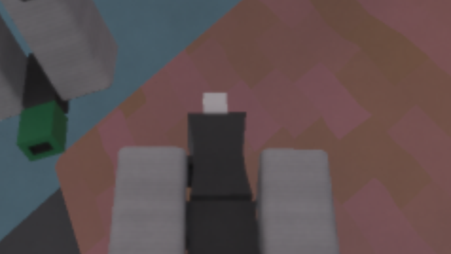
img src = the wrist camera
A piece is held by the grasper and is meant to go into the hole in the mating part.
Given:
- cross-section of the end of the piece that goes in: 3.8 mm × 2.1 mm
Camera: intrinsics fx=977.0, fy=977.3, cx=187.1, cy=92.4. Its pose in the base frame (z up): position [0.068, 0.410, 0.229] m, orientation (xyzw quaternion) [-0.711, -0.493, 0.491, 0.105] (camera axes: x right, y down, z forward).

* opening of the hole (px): (40, 148)
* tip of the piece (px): (214, 97)
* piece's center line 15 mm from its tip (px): (218, 166)
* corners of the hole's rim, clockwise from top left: (26, 147), (47, 141), (54, 149), (33, 155)
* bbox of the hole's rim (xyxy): [26, 141, 54, 155]
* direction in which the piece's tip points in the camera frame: [-0.02, -0.73, 0.69]

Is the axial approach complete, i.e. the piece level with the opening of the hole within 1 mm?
yes
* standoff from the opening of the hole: 0.2 mm
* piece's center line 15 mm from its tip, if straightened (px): (218, 166)
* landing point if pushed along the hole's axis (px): (214, 96)

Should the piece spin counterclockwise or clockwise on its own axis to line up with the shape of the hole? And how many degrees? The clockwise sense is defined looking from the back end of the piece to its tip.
Unclear from this view: probably between 1.0 degrees clockwise and 31.0 degrees counterclockwise. I'd look again from closer, or from another side.

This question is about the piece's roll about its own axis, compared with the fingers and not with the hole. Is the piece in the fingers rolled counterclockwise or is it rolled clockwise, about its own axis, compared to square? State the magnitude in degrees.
Unclear from this view: somewhere between 11.0 degrees clockwise and 21.0 degrees counterclockwise. I'd look again from closer, or from another side.

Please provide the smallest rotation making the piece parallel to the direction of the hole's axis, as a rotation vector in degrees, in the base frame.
[0, 0, 0]

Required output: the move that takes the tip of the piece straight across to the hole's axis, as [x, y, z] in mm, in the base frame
[-2.7, -32.0, 7.8]

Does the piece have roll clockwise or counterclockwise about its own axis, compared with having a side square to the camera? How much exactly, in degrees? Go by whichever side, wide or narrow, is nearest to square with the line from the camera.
Can't tell exactly from this view: probably between 19.0 degrees clockwise and 14.0 degrees counterclockwise. I'd look again from closer, or from another side.

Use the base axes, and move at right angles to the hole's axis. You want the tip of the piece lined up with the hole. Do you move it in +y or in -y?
-y

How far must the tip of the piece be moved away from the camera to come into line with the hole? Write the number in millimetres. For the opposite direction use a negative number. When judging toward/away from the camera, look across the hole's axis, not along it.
14.9

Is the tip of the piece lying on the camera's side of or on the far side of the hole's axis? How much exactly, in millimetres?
14.9 mm to the camera's side
